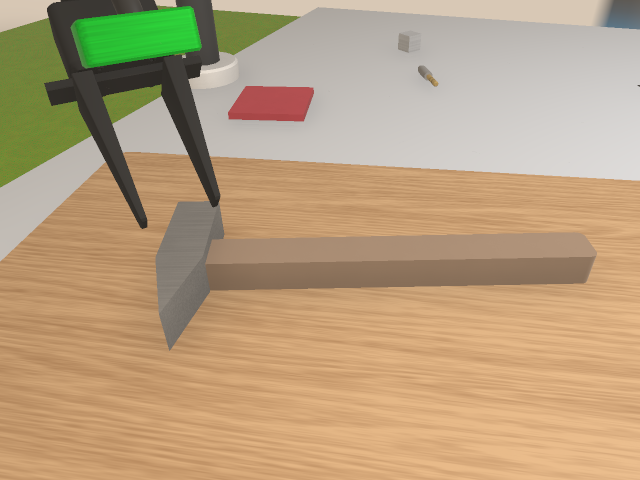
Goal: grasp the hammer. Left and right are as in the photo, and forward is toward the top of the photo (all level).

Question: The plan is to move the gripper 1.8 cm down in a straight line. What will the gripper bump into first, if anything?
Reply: The hammer
